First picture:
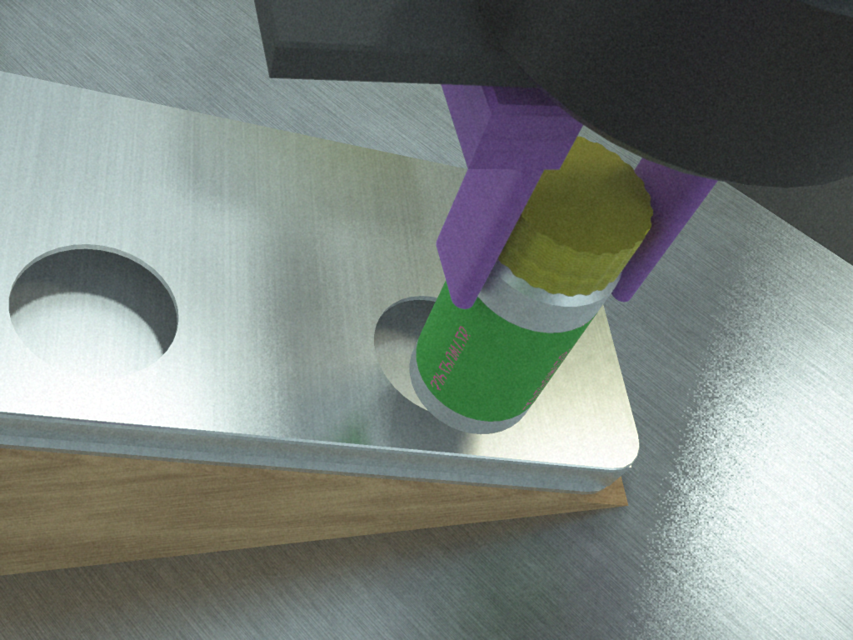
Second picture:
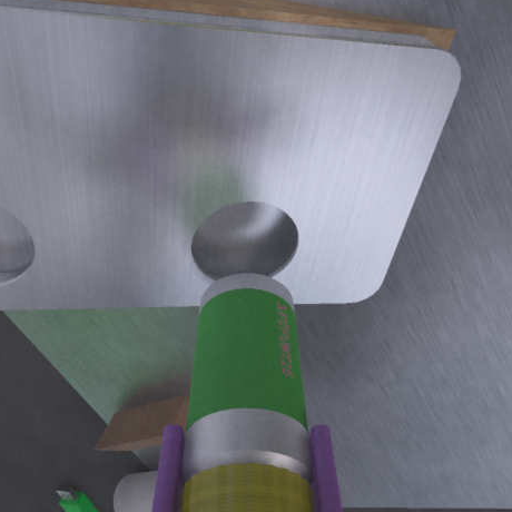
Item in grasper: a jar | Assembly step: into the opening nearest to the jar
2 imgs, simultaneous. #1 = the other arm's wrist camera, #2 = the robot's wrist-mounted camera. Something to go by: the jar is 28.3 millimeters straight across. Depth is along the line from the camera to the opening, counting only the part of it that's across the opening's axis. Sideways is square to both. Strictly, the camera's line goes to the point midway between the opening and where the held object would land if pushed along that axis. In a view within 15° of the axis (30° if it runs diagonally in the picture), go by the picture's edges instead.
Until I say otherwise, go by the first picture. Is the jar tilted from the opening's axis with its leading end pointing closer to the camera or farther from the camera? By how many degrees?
Farther, 6.2°

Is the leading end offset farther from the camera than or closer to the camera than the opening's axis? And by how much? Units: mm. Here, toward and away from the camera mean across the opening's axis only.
Closer, 10.3 mm

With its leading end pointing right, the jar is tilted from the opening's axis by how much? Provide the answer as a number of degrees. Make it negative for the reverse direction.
+5.0

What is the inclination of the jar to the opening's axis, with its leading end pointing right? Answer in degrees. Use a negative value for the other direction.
+5.0
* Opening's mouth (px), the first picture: (441,354)
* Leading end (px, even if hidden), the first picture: (469,381)
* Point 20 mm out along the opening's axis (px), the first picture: (476,305)
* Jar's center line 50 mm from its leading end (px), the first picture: (550,241)
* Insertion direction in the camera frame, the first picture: [-0.38, 0.56, 0.73]
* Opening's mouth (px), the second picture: (245,246)
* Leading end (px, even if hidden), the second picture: (247,301)
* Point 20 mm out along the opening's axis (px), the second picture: (255,294)
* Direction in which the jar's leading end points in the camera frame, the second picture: [0.00, -0.57, 0.82]
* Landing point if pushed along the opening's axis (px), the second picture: (242,278)
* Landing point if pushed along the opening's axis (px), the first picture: (451,404)
